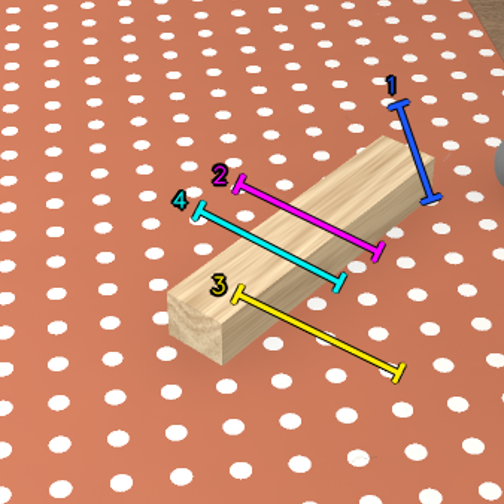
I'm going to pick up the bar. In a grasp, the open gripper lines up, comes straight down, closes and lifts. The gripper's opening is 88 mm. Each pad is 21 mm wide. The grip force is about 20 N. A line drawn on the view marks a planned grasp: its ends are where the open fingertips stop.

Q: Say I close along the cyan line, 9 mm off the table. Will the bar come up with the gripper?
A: Yes.
